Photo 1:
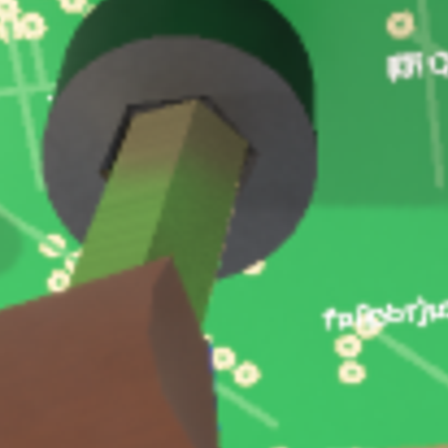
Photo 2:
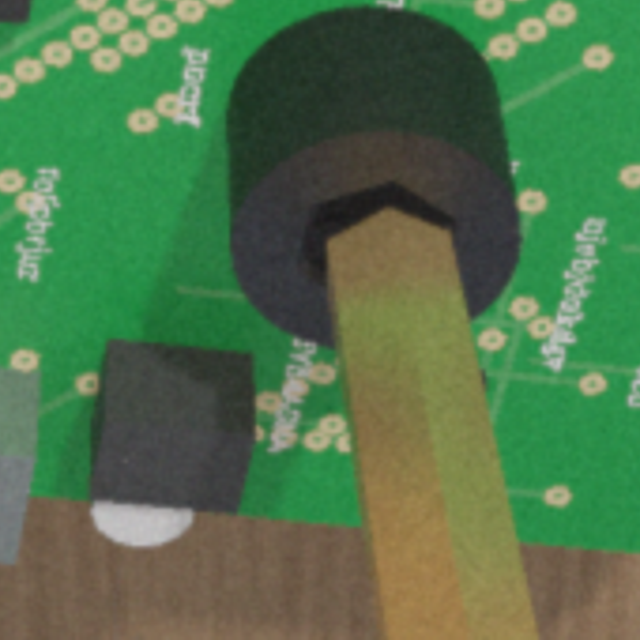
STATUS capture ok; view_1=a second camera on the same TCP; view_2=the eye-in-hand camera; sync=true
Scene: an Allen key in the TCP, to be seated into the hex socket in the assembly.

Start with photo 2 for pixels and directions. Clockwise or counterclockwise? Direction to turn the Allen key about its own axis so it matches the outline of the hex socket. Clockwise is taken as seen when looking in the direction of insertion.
Clockwise
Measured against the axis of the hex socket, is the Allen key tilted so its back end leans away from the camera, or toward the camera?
Toward
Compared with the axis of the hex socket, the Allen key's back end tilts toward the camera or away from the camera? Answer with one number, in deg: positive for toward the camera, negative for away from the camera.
4
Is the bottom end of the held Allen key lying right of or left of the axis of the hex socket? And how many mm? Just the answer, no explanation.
Right, 0.6 mm
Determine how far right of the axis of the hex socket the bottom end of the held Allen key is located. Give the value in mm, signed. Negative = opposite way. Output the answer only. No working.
0.6
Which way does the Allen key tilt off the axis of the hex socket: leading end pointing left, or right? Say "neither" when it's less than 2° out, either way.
Left
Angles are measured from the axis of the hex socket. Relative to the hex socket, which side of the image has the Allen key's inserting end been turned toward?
Left
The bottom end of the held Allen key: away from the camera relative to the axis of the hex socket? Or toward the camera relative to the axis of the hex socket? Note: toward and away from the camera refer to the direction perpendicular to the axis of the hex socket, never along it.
Away
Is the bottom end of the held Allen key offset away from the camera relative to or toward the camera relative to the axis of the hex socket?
Away
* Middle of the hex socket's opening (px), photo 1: (178,164)
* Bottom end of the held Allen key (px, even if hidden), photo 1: (185,155)
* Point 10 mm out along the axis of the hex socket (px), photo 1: (170,237)
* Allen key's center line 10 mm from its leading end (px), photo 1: (163,225)
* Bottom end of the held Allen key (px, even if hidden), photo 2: (387,259)
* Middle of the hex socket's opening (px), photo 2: (376,245)
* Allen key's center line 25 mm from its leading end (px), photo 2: (449,595)
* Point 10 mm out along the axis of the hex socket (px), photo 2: (389,376)
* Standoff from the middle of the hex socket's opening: 0.5 mm
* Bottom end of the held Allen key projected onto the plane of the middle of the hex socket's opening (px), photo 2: (386,253)
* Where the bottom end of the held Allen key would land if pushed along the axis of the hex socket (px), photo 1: (186,152)
